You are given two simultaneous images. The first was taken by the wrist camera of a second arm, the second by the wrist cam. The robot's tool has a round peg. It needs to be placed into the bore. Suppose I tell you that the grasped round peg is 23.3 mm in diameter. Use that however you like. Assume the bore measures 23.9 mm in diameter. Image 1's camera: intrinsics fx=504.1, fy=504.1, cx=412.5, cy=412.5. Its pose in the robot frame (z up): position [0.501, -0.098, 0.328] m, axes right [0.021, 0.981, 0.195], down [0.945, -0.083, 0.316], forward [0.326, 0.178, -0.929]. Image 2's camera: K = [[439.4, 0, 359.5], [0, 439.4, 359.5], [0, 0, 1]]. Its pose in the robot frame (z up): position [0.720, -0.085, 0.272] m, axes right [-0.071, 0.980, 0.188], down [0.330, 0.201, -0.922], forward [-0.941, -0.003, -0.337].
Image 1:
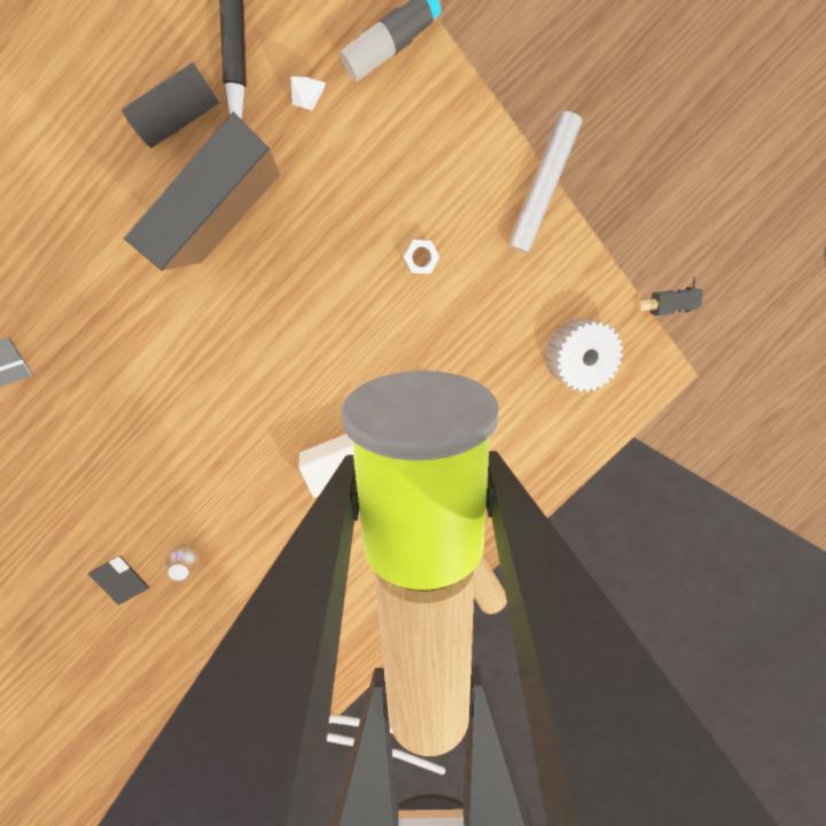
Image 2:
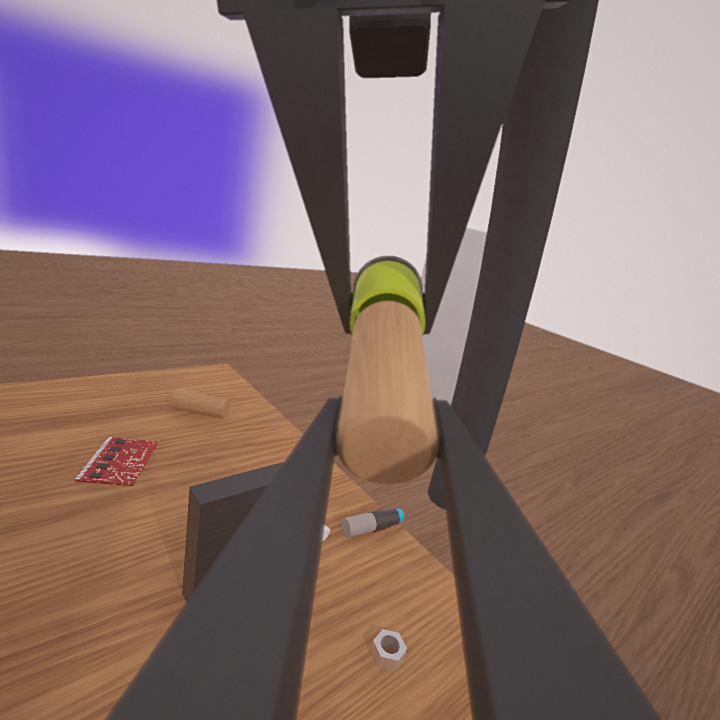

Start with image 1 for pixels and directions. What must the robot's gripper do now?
It's lined up and straight, so guide it straight in.
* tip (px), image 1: (424, 557)
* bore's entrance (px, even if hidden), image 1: (423, 542)
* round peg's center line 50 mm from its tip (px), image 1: (428, 688)
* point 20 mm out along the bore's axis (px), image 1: (425, 602)
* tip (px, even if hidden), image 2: (387, 330)
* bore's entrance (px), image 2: (387, 324)
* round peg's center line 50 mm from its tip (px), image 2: (387, 416)
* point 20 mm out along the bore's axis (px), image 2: (387, 350)
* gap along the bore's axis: 4.8 mm
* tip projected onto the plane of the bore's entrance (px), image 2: (387, 324)
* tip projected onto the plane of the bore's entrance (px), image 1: (423, 541)
